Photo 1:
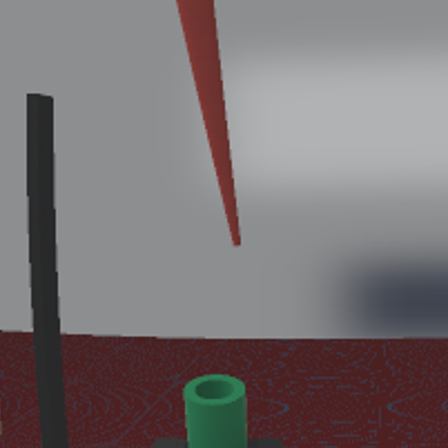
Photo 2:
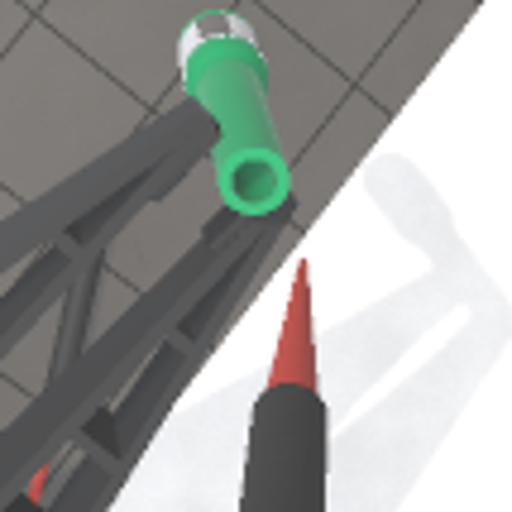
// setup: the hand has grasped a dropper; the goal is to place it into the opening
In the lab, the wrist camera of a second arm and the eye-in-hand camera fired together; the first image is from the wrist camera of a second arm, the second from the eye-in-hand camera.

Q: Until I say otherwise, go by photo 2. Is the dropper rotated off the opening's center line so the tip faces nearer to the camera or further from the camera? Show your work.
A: Tip at [303, 262]
50 mm back along its center line: [289, 422]
If it were straight, that would be at [359, 436]
The difference has a component of 30.8 px nearer to the camera
At about 8.25 px/mm, that's 30.8 / 8.25 = 3.7 mm
Its tail end leans asin(3.7 / 50) = 4° that way, so its tip points further from the camera
Answer: Further
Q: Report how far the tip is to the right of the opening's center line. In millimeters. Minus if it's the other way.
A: 3.3
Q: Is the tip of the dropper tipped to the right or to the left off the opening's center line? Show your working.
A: Tip at [303, 262]
50 mm back along its center line: [289, 422]
If it were straight, that would be at [359, 436]
The difference has a component of 62.6 px to the left
At about 9.44 px/mm, that's 62.6 / 9.44 = 6.6 mm
Its tail end leans asin(6.6 / 50) = 8° that way, so its tip points to the right
Answer: Right
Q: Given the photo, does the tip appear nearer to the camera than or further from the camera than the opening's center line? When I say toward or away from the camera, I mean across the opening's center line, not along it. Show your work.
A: Photo 2: tip at [303, 262], opening at [254, 181]
Photo 1: tip at [237, 244], opening at [214, 389]
Let g be the gap along the axis, d the offset away from photo 2's camera, and s the offset to the right in photo 2
s ≈ 3.3 mm
In photo 2 it looks 12.2 mm out along the axis: 0.34 g + 0.94 d - 0.02 s = 12.2
In photo 1 it looks 22.9 mm out along the axis: 0.87 g - 0.28 d + 0.41 s = 22.9
Solving: g = 25.9 mm, d = 3.7 mm
Answer: Further
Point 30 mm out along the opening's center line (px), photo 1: [205, 223]
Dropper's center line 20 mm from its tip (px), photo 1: [216, 125]
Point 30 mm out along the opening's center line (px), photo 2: [275, 256]
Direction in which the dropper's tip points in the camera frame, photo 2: [-0.03, -0.18, 0.98]
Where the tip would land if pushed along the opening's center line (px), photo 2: [282, 197]
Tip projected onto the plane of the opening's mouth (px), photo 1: [242, 386]
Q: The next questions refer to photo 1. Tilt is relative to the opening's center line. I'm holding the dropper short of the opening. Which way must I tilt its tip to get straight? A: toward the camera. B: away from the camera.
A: A
